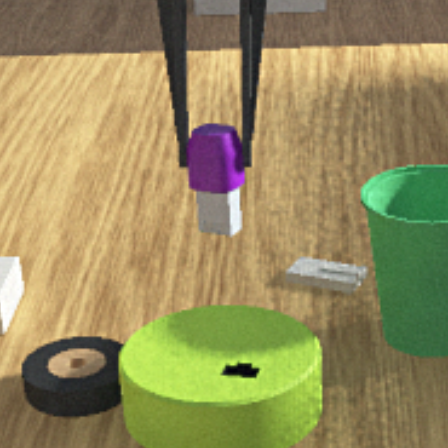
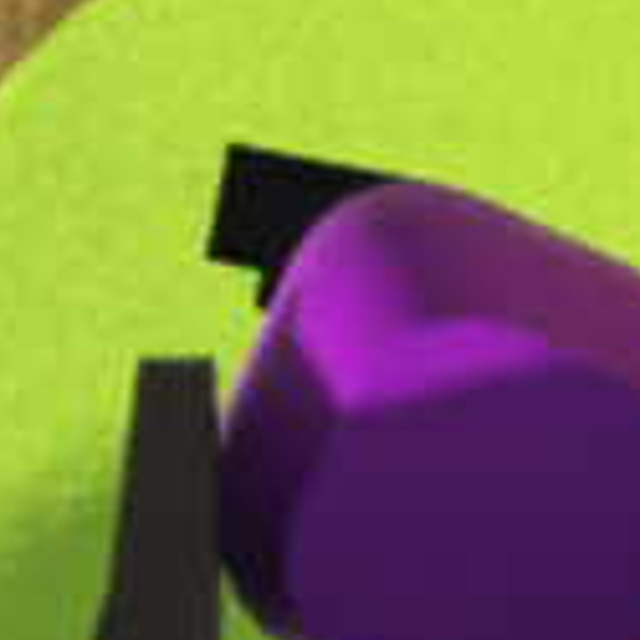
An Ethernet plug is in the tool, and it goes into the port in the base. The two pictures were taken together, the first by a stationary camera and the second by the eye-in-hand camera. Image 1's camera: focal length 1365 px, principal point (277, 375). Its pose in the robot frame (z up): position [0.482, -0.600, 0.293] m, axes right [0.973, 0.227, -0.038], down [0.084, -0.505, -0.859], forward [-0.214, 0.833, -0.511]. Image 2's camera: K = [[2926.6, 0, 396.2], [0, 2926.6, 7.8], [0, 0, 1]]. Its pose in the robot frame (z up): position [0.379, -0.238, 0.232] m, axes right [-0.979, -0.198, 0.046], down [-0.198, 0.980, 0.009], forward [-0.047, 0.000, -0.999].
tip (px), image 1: (220, 230)
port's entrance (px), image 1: (240, 371)
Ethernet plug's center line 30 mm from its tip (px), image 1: (213, 138)
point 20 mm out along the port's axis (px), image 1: (237, 318)
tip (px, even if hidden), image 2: (436, 341)
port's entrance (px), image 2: (318, 221)
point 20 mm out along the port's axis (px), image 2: (326, 253)
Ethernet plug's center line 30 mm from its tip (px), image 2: (502, 513)
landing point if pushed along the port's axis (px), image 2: (384, 232)
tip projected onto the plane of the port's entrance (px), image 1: (229, 370)

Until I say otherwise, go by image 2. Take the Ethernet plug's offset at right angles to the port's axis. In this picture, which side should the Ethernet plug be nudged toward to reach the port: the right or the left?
It should be nudged toward the left.

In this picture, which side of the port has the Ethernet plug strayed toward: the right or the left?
It has strayed toward the right.

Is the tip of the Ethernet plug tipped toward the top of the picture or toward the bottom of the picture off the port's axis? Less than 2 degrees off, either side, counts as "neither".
up

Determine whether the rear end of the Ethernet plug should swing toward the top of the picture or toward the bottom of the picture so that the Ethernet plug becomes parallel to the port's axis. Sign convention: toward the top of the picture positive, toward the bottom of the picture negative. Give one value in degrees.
+3

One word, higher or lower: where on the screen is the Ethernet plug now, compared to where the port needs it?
lower

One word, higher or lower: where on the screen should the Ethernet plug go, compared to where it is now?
higher

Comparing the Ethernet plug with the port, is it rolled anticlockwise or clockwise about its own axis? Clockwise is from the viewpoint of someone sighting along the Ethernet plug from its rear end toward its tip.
clockwise

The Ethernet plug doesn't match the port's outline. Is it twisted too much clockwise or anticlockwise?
clockwise

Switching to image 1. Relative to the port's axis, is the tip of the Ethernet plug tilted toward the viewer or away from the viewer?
toward
